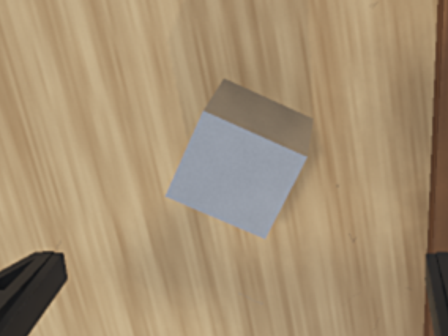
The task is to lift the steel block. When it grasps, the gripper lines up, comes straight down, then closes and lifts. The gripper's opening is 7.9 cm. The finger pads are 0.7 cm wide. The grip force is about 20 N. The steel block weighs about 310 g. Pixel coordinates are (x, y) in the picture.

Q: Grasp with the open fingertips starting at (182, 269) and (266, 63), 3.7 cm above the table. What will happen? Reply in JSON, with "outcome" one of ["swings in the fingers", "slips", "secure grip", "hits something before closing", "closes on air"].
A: {"outcome": "closes on air"}
